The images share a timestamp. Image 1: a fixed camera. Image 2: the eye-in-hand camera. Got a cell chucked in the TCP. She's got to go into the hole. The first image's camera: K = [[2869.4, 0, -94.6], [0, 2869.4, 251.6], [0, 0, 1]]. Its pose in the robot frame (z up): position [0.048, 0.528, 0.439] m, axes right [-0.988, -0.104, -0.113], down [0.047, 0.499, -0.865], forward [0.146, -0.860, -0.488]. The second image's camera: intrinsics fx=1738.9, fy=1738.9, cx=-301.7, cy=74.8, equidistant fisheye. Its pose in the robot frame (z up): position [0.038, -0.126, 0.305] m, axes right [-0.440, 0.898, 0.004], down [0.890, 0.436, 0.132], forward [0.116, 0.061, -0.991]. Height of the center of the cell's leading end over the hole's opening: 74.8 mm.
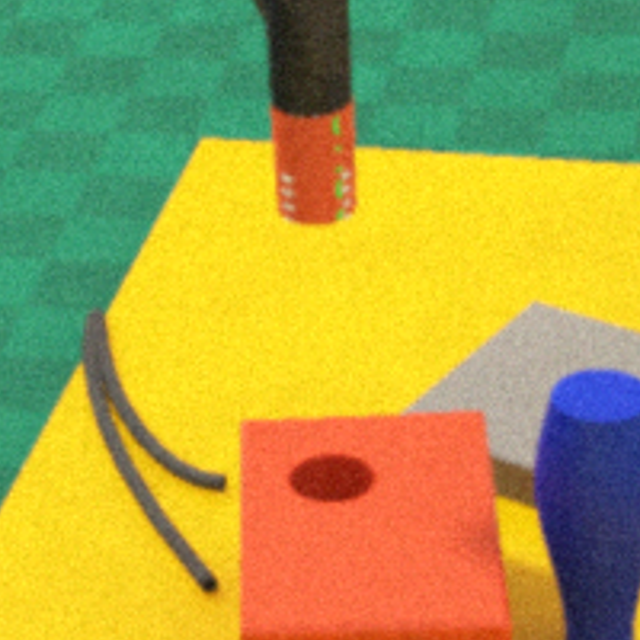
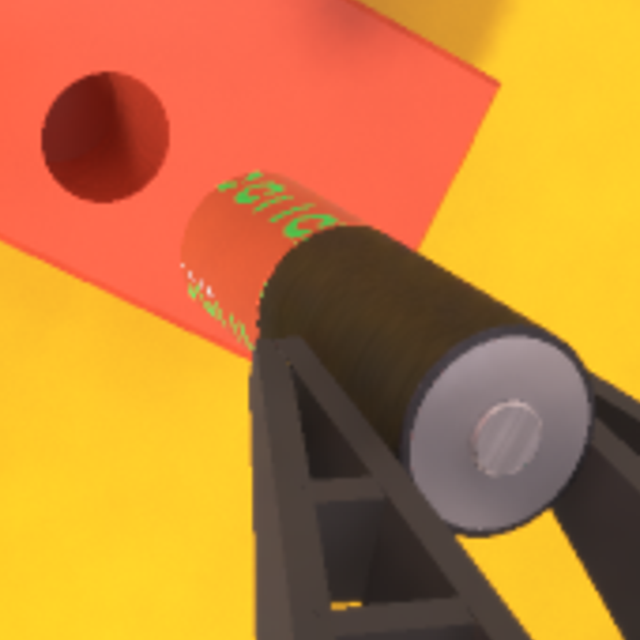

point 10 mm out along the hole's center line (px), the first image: [330, 443]
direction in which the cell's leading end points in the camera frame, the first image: [0.12, 0.86, 0.49]
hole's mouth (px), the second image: [106, 137]
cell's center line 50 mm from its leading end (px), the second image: [429, 380]
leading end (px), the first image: [317, 207]
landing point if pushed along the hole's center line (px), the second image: [106, 140]
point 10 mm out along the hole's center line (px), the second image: [121, 148]
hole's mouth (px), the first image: [331, 478]

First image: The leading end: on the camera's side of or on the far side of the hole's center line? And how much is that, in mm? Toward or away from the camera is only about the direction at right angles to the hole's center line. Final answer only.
camera's side, 0.2 mm

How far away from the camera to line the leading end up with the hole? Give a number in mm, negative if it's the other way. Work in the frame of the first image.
+0.2
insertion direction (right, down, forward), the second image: [0.00, -0.13, 0.99]
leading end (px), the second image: [255, 249]
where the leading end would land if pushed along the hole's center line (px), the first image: [330, 478]

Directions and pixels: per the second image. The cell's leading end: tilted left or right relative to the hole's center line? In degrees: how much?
0°
